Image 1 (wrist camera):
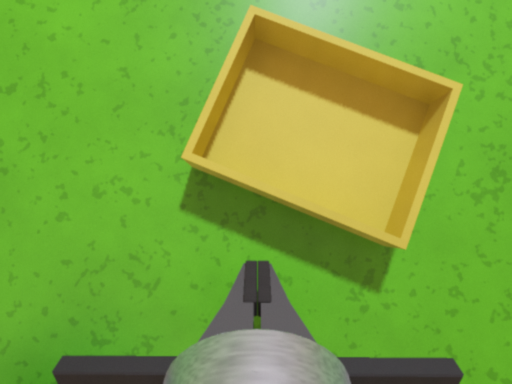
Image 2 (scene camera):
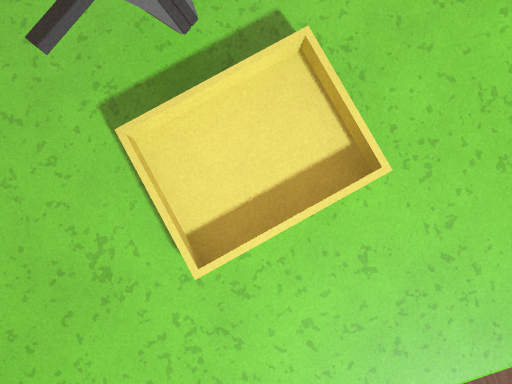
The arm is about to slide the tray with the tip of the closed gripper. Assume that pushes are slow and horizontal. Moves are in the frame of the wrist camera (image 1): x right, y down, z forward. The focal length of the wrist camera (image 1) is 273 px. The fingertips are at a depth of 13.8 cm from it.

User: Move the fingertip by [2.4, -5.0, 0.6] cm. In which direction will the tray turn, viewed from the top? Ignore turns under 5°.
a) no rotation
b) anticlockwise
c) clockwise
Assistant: a

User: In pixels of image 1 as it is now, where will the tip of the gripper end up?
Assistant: [303, 170]

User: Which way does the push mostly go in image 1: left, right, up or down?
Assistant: up

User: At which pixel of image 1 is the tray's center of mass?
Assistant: [317, 130]

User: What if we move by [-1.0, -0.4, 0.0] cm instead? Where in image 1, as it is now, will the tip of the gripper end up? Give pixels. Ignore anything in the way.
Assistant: [236, 259]
